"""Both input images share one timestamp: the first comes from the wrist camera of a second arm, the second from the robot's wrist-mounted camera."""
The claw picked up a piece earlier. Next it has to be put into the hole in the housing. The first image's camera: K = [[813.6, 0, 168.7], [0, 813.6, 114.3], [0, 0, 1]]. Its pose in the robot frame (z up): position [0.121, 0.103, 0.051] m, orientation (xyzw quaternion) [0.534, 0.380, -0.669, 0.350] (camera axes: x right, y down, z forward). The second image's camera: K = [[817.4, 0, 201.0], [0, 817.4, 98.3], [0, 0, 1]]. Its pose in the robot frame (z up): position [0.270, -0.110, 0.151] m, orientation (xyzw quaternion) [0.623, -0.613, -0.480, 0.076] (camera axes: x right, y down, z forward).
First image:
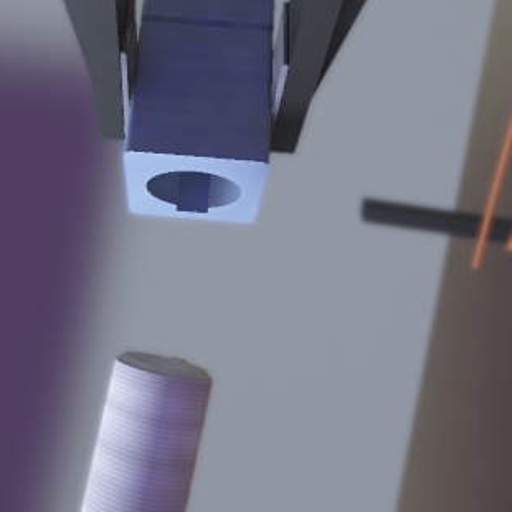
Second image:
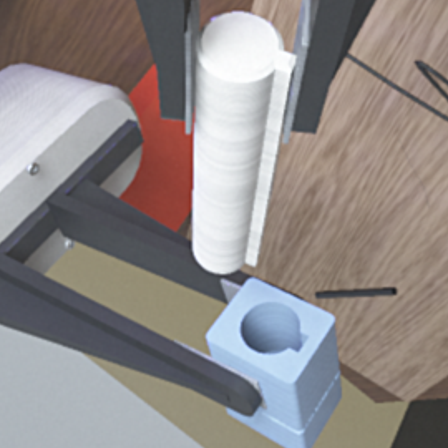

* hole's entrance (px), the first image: (193, 190)
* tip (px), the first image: (165, 362)
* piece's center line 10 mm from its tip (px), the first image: (150, 431)
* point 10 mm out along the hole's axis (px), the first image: (189, 244)
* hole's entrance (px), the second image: (270, 327)
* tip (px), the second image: (221, 247)
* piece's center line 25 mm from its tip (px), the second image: (225, 204)
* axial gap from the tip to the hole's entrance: 31.4 mm
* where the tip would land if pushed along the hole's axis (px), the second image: (238, 319)
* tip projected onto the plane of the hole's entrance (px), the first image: (182, 168)
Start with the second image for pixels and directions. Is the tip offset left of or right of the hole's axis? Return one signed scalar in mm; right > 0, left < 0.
-8.2
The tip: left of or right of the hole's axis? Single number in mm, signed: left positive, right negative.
8.2
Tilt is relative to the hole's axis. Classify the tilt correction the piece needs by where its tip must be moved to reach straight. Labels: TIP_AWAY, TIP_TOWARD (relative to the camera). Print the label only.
TIP_TOWARD
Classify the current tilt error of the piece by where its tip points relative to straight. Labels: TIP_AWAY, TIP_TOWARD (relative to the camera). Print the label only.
TIP_AWAY
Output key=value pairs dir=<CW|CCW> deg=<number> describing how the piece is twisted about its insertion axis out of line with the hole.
dir=CCW deg=12
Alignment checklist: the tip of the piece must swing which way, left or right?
right
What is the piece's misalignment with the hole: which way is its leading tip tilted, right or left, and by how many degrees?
Left, 7 degrees
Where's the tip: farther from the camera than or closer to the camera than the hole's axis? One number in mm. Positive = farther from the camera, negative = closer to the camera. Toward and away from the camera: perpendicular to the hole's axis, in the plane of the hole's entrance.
4.8
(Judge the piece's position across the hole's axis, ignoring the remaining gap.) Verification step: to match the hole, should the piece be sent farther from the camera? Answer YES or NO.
NO
